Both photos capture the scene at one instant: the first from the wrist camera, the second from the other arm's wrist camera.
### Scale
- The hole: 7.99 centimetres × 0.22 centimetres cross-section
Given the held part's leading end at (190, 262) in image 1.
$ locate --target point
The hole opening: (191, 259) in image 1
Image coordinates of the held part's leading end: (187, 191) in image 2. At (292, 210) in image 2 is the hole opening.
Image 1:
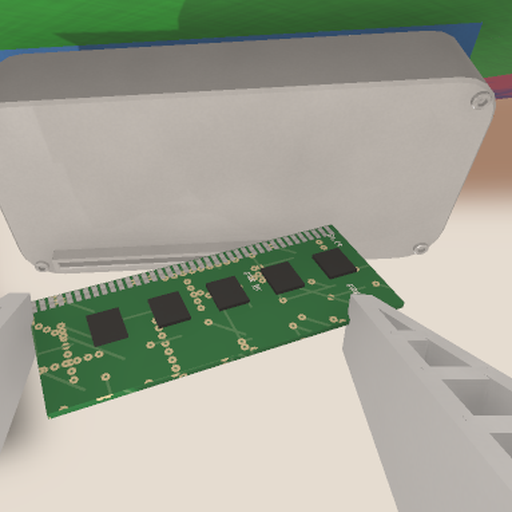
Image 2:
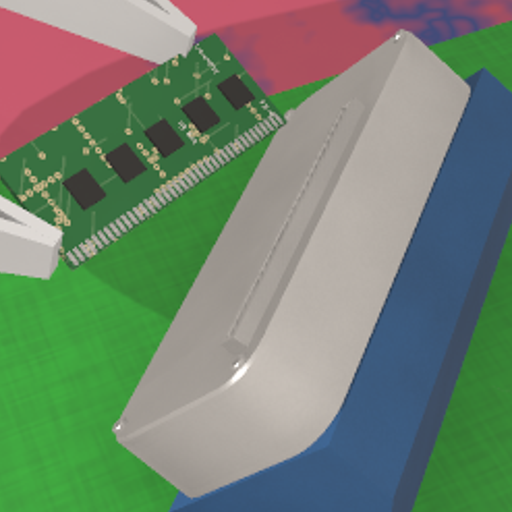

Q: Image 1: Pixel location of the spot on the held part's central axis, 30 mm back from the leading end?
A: (240, 352)
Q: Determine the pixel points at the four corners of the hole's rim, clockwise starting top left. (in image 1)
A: (62, 263), (320, 251), (319, 255), (64, 268)
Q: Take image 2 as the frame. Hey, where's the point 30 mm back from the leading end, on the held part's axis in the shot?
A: (113, 98)
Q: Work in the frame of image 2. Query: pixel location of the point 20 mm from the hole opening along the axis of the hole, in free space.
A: (230, 157)
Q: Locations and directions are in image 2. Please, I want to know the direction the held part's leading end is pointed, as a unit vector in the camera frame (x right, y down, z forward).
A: [0.63, 0.77, -0.11]
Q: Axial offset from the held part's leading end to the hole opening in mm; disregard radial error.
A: 19.2 mm
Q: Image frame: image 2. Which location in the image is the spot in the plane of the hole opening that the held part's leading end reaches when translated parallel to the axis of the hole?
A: (244, 239)
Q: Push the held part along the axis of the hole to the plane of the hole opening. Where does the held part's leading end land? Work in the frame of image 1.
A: (190, 208)
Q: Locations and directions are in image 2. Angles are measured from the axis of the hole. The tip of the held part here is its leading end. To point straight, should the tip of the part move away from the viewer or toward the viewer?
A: away
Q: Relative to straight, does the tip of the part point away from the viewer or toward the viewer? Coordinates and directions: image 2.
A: toward
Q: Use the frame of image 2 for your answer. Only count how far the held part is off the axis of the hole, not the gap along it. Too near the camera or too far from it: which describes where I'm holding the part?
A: Too far from it.
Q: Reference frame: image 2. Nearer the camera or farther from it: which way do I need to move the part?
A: Nearer the camera.
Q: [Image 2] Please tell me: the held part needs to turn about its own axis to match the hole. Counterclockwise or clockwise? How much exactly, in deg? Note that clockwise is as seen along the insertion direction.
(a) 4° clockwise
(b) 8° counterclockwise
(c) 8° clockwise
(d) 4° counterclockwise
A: d
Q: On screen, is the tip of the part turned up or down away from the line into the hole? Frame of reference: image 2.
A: down
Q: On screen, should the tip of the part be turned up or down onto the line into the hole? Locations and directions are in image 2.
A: up
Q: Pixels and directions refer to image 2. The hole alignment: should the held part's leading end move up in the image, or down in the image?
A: up
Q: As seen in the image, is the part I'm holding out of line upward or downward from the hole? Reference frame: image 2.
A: downward
